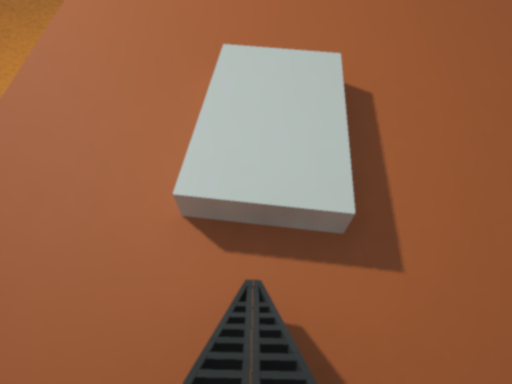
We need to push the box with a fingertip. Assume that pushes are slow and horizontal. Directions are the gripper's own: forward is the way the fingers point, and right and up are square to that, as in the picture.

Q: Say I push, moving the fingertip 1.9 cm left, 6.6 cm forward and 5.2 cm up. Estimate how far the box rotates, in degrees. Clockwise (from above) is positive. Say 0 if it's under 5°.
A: 14
